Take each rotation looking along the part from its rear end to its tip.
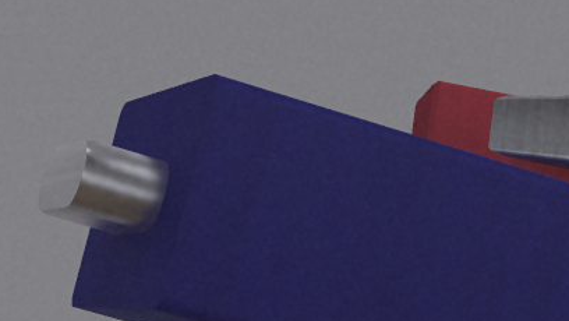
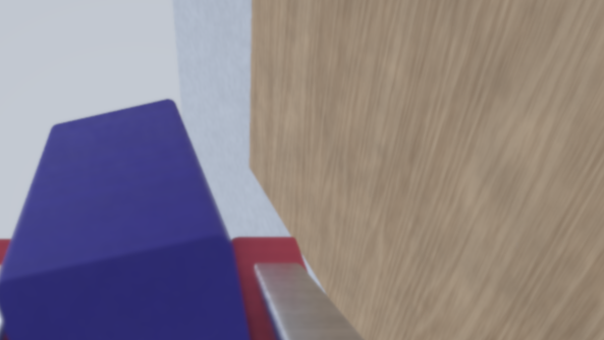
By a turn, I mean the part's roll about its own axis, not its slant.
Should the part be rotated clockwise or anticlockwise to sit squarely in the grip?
clockwise
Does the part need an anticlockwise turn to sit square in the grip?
no
